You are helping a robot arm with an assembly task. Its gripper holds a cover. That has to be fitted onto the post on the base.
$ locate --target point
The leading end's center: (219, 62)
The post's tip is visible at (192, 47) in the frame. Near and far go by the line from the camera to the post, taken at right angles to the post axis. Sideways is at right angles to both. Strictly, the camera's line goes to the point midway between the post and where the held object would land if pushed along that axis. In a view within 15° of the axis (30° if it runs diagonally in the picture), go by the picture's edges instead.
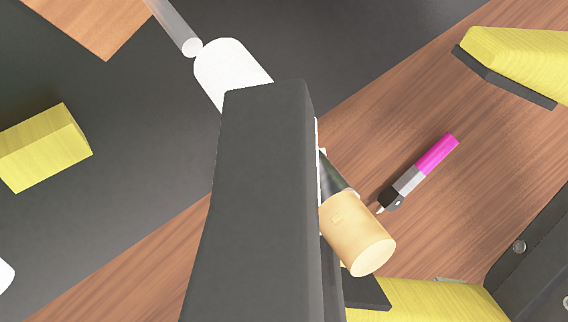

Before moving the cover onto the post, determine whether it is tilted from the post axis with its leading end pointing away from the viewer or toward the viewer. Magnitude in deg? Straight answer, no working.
0°
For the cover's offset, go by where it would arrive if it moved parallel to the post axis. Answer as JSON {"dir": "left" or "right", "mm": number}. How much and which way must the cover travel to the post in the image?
{"dir": "left", "mm": 2.6}
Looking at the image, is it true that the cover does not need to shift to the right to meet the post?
Yes
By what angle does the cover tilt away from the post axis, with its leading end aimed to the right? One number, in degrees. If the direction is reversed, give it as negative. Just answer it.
1
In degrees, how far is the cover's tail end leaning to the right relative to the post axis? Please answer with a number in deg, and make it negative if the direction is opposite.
-1
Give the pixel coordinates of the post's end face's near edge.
(186, 40)
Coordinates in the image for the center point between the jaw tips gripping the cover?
(284, 139)
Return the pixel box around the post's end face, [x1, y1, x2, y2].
[182, 37, 202, 57]
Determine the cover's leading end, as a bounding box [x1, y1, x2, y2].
[193, 36, 245, 86]
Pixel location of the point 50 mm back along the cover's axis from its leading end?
(348, 226)
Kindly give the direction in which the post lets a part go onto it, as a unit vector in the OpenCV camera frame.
[-0.50, -0.62, 0.61]
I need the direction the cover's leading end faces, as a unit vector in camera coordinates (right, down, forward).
[-0.48, -0.63, 0.60]
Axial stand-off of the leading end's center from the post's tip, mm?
8.9 mm
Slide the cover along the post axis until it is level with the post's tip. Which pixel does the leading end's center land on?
(202, 42)
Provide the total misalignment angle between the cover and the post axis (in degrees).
1°
